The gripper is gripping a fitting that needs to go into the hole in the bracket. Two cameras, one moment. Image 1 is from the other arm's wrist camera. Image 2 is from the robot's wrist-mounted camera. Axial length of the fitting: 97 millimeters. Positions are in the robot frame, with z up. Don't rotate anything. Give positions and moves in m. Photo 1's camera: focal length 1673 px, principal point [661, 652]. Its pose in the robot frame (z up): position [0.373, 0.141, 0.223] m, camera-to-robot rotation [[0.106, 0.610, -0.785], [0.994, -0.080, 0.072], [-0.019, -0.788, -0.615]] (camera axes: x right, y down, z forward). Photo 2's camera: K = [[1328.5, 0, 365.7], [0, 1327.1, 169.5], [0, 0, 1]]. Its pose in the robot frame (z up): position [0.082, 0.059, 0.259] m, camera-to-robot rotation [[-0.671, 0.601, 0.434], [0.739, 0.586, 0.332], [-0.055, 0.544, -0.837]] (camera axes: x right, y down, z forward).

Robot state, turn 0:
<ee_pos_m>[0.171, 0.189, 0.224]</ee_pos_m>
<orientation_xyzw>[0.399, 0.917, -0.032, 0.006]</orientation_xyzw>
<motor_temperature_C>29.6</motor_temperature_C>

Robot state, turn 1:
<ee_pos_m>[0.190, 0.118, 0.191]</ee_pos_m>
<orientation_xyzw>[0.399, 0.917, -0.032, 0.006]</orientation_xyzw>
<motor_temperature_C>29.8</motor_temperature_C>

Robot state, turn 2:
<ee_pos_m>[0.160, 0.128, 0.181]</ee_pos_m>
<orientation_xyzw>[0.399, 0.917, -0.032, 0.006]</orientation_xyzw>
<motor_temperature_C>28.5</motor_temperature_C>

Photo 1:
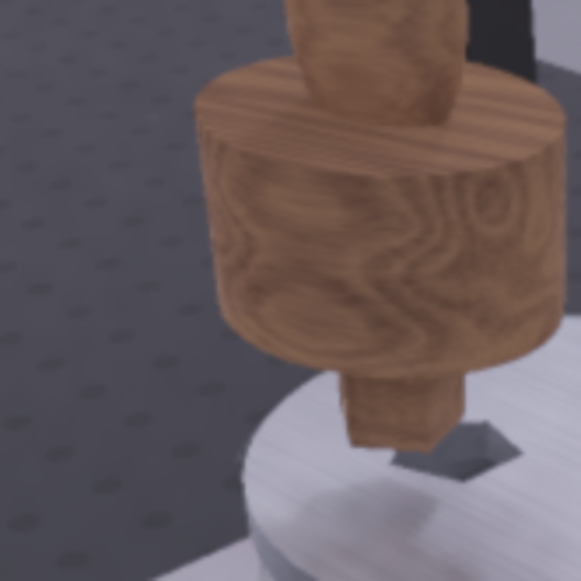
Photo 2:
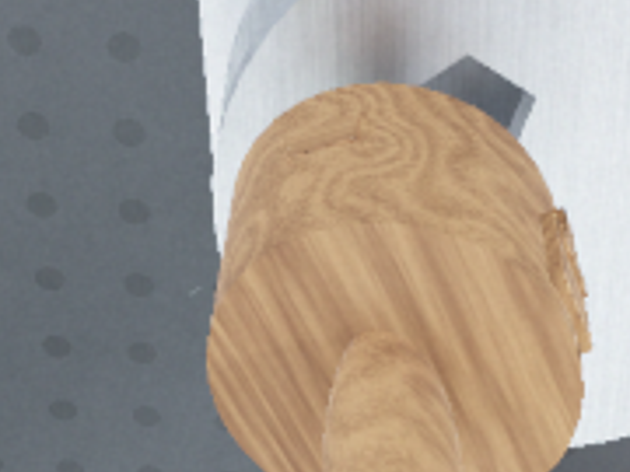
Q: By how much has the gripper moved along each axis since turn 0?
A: [-0.011, -0.061, -0.043]

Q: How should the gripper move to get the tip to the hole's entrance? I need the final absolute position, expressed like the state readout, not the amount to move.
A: [0.153, 0.135, 0.172]
